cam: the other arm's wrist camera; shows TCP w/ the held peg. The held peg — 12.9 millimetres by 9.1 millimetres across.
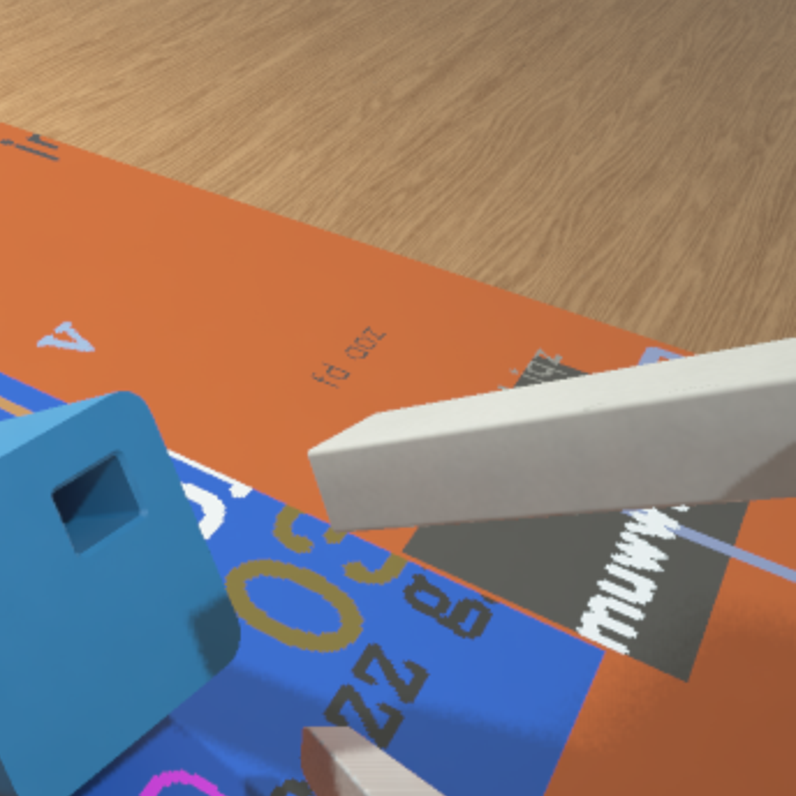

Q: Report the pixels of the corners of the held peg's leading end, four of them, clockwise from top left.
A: [306, 451], [378, 411], [404, 490], [334, 534]
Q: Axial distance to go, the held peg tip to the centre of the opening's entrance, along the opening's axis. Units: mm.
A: 44.1 mm
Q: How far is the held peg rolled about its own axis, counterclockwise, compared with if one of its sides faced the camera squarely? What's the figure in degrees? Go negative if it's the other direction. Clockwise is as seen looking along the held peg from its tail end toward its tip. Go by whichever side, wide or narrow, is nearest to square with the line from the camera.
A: 15
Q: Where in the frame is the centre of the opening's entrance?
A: [100, 503]
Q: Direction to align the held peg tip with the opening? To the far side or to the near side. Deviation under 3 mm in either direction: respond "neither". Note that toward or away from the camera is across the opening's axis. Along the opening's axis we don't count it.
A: neither
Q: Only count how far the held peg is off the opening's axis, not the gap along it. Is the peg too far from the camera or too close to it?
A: Too close to the camera, by 1.3 mm.
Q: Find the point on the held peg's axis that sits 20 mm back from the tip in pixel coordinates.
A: [542, 447]
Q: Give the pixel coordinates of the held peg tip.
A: [357, 471]
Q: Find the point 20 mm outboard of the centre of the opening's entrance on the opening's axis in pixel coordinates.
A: [203, 490]
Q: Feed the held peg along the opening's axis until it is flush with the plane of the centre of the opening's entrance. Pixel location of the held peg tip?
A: [93, 504]
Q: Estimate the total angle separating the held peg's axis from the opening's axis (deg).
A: 1
